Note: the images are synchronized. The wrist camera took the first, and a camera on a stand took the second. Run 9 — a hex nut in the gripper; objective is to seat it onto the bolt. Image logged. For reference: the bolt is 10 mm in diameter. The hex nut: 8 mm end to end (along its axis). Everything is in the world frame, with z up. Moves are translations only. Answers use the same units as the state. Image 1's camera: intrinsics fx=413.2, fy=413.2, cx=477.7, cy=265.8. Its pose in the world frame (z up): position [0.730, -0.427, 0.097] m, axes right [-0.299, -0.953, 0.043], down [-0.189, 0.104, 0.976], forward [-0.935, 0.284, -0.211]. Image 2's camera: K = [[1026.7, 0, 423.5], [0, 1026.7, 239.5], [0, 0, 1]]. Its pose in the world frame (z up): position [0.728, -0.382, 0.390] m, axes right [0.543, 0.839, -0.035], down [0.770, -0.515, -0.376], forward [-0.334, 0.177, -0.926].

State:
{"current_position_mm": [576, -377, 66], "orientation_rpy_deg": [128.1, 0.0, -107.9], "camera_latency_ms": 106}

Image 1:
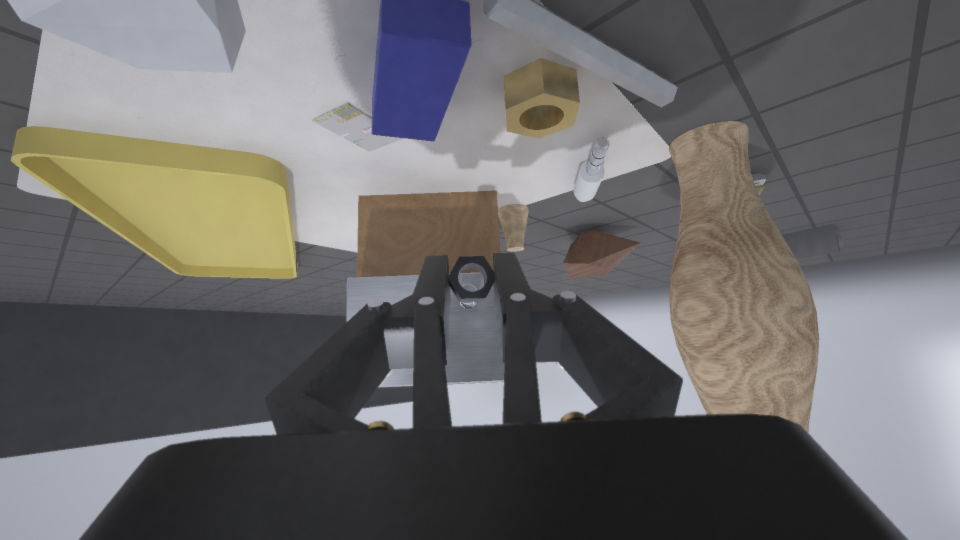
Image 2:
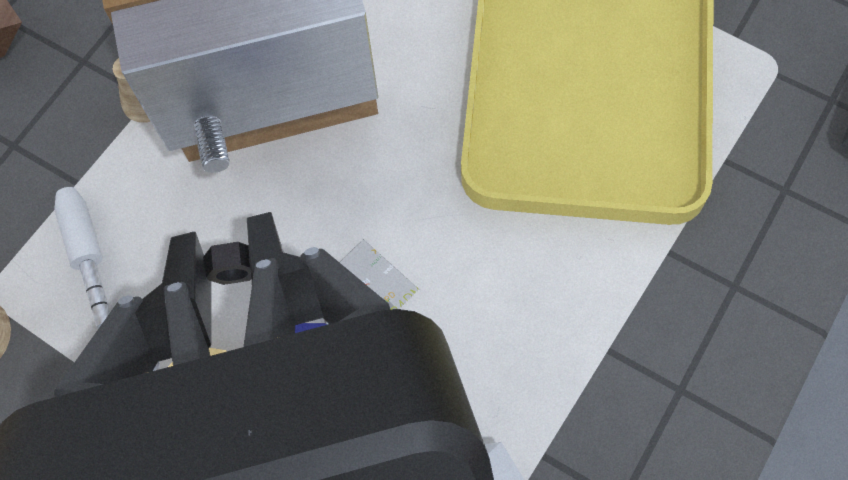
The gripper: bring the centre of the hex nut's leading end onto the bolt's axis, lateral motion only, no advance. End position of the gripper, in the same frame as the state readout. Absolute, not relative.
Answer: [576, -376, 66]
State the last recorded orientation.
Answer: [128.1, 0.0, -107.9]
